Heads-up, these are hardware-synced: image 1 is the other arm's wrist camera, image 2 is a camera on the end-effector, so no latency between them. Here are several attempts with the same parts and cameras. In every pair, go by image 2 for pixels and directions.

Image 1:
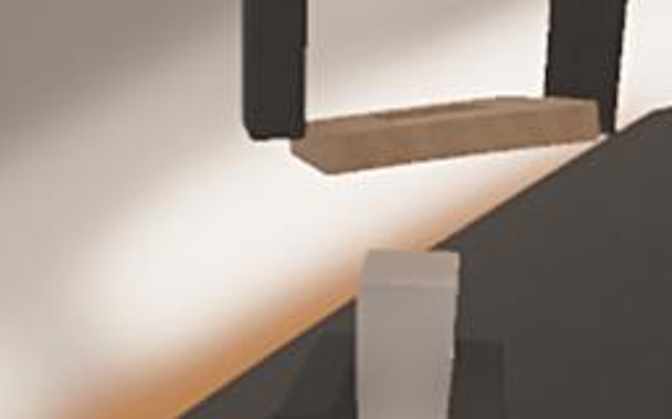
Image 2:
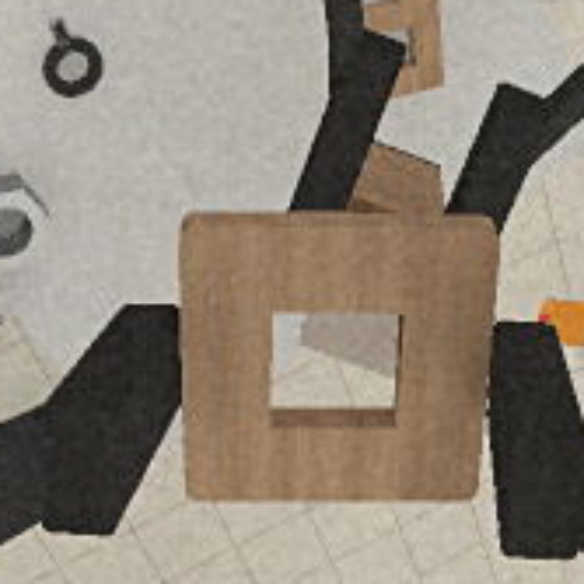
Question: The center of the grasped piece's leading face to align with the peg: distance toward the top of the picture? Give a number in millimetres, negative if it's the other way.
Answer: +0.1
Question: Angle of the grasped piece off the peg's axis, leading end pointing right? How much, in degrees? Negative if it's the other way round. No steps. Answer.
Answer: -5.1
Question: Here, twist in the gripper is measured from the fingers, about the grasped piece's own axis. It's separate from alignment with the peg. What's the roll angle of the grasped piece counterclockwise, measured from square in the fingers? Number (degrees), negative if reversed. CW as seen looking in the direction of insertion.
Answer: -0.7
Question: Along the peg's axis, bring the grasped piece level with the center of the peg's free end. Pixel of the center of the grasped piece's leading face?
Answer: (341, 316)
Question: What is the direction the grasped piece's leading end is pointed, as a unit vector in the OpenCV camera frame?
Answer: [-0.09, -0.52, 0.85]
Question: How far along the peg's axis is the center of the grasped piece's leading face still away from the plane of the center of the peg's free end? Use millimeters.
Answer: 20.3 mm

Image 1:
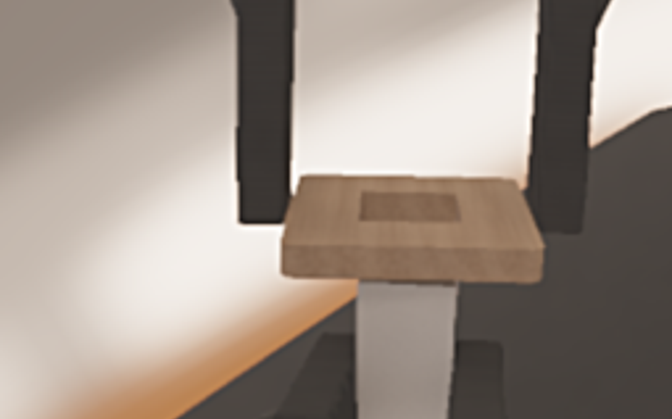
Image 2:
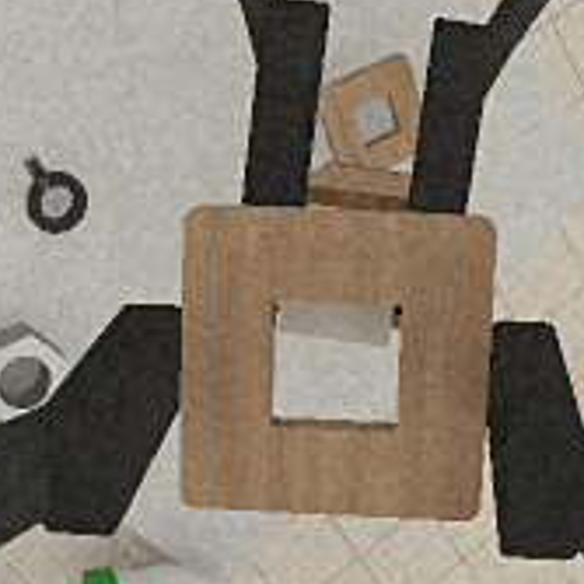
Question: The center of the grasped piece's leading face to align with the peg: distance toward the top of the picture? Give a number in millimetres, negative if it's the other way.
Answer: +10.1
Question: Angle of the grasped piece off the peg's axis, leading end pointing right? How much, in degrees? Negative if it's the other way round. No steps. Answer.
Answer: +0.4
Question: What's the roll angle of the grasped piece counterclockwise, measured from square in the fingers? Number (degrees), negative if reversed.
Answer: 0.0
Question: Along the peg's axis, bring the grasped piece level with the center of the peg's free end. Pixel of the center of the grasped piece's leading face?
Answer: (337, 356)
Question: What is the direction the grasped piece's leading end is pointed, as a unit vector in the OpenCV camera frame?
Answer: [0.01, -0.27, 0.96]
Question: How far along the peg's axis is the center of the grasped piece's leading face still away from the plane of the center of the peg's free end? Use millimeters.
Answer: 1.5 mm

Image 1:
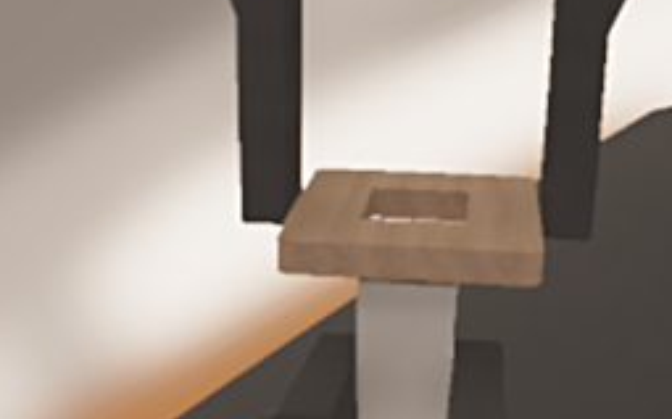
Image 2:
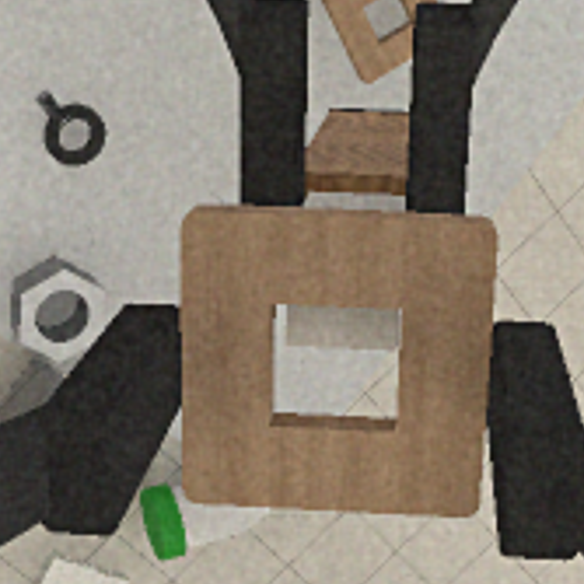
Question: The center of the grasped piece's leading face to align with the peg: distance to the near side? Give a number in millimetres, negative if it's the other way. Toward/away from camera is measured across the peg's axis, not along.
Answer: +8.0
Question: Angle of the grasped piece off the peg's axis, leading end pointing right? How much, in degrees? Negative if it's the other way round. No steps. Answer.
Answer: 0.0
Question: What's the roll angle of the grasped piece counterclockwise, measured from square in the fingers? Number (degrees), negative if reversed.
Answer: 0.0
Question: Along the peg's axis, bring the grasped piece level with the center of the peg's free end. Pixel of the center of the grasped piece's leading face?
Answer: (338, 350)
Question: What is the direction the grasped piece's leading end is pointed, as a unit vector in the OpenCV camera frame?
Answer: [0.02, -0.37, 0.93]
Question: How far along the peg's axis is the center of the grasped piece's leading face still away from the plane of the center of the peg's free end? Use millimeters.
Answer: 2.6 mm

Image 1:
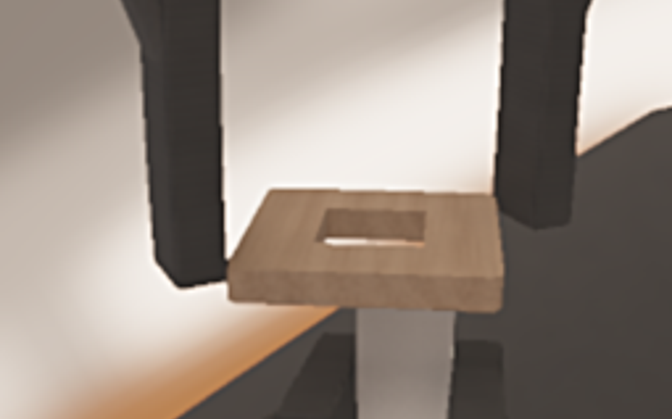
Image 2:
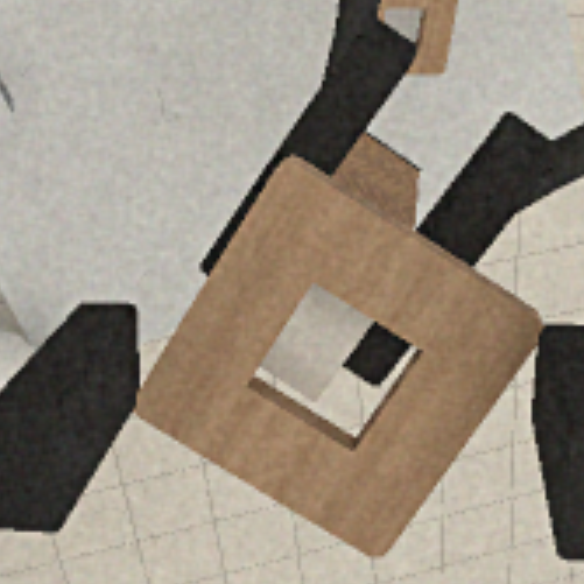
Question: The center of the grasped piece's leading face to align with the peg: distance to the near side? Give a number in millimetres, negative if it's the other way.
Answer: +2.0
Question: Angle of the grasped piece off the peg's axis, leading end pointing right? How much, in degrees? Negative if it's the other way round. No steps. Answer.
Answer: +0.1
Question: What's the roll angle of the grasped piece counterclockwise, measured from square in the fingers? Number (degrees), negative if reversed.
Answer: -30.5
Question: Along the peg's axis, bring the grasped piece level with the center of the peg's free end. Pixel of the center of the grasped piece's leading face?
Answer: (337, 353)
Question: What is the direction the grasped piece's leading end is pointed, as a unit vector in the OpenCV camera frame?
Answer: [0.02, -0.37, 0.93]
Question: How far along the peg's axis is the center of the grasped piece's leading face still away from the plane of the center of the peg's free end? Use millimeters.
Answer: 1.2 mm
